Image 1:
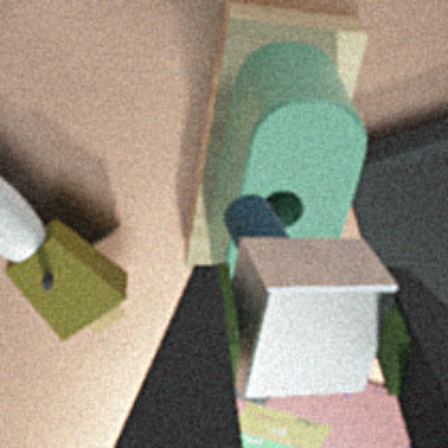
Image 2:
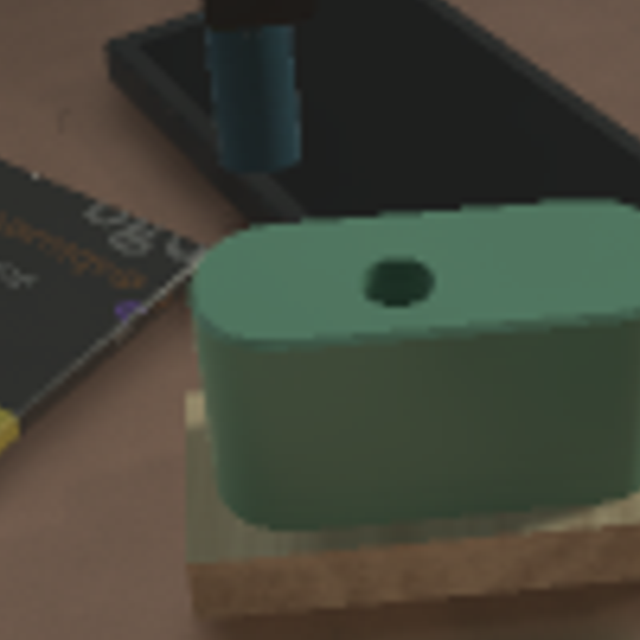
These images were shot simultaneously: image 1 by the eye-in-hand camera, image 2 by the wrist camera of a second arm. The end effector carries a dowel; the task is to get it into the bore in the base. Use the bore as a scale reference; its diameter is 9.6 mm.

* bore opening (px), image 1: (281, 209)
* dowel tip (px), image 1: (247, 215)
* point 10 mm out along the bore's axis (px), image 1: (287, 234)
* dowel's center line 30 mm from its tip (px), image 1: (305, 320)
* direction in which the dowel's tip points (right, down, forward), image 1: [-0.21, -0.52, 0.83]
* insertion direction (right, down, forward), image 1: [-0.02, -0.52, 0.86]
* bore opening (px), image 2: (397, 282)
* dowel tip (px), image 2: (261, 156)
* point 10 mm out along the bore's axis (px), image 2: (395, 219)
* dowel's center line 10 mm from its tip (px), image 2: (251, 68)
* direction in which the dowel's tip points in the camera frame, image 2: [0.06, 0.88, 0.46]
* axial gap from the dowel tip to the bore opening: 30.1 mm
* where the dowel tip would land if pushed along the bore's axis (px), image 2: (281, 363)
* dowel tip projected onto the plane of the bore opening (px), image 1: (233, 139)

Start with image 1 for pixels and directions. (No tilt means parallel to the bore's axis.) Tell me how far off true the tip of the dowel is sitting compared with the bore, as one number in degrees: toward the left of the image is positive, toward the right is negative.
11°

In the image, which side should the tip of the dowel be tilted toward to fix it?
Right

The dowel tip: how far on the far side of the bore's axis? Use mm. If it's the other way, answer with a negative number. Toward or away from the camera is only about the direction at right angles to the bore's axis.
-19.0

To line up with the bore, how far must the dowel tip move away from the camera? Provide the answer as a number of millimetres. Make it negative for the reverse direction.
19.0

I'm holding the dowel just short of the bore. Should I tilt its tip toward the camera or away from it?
Away from the camera.

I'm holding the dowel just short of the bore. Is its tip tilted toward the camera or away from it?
Toward the camera.

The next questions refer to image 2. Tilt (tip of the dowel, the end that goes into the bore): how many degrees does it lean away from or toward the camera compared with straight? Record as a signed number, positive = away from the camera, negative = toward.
-11°

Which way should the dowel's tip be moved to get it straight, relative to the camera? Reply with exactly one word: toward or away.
away
